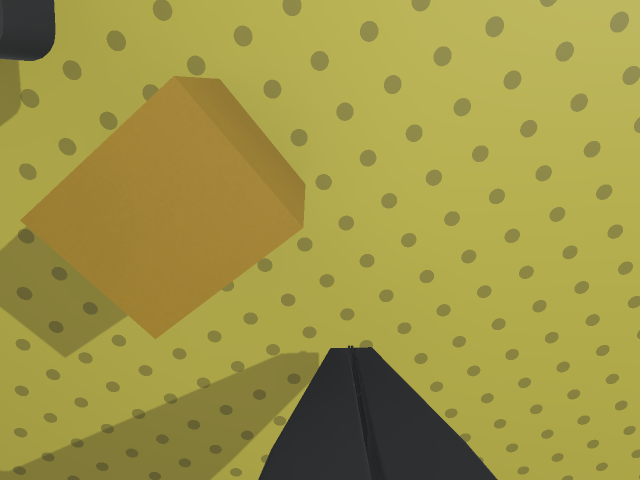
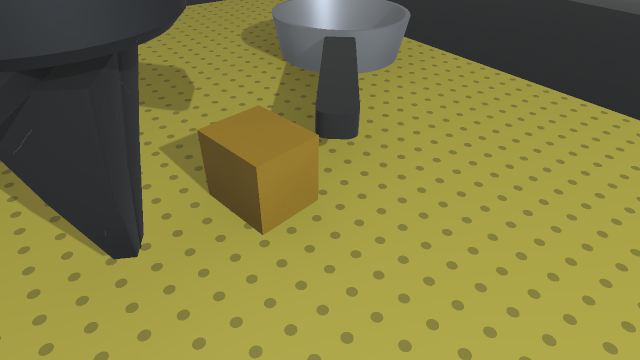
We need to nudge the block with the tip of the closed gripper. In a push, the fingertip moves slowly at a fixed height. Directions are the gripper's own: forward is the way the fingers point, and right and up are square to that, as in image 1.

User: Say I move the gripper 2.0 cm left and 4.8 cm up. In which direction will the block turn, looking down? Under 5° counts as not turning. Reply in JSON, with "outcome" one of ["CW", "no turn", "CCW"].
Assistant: {"outcome": "CCW"}

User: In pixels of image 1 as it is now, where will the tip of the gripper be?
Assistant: (269, 194)

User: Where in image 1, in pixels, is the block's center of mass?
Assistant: (190, 198)

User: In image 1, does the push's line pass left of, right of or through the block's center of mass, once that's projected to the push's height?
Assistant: Right of it

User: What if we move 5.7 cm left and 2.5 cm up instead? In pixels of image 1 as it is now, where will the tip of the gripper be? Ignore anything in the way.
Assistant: (131, 283)

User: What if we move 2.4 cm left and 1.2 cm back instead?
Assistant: (263, 389)

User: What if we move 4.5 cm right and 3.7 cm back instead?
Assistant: (595, 471)

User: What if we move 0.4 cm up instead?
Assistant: (350, 343)

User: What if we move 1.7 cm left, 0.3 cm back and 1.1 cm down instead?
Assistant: (291, 398)
